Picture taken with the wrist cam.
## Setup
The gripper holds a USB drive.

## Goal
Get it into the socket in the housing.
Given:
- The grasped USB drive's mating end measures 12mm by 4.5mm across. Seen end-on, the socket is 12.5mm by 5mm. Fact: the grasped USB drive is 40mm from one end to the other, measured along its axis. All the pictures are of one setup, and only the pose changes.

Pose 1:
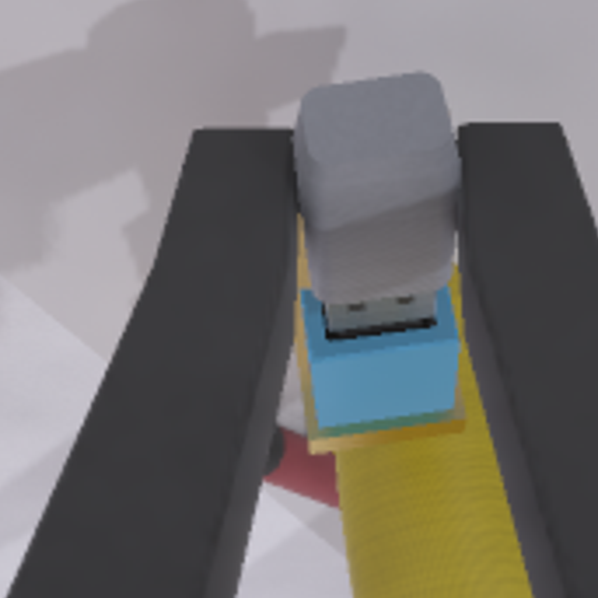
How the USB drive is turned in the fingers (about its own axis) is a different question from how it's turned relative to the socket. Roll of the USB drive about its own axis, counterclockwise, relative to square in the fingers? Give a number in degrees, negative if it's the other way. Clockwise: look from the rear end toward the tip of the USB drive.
8
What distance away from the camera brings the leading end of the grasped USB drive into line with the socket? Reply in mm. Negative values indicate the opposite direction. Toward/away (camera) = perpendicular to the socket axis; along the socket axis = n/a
0.0
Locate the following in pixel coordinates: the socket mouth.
(378, 314)
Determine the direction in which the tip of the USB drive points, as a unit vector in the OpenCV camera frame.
[0.08, 0.49, 0.87]

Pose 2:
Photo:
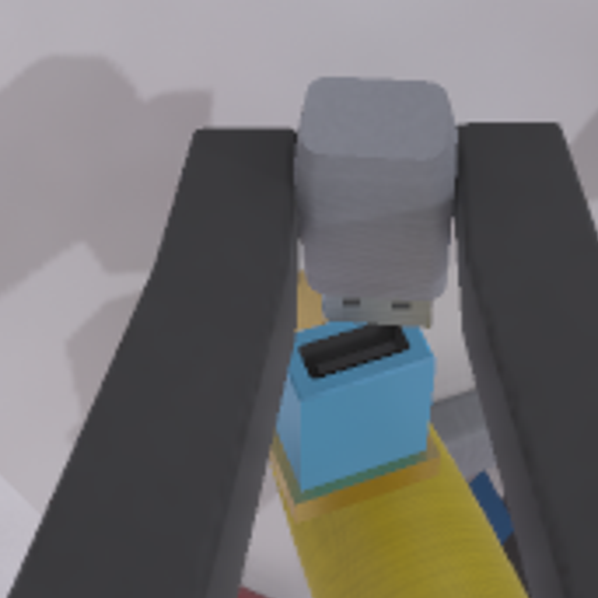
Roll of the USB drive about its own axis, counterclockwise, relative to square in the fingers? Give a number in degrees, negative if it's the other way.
-5
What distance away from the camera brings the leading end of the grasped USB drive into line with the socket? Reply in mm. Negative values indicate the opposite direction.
0.4
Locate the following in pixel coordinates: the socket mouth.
(354, 347)
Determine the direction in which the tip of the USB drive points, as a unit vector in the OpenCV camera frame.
[0.08, 0.49, 0.87]

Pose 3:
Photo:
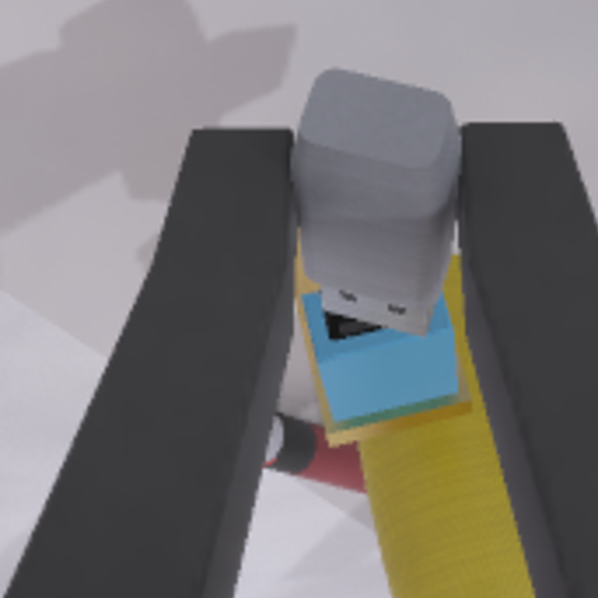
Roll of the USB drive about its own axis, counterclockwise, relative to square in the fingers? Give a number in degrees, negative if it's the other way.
-17
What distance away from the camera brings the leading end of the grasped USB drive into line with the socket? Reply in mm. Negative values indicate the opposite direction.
5.3
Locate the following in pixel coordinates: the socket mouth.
(375, 311)
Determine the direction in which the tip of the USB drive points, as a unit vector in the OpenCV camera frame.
[0.08, 0.49, 0.87]
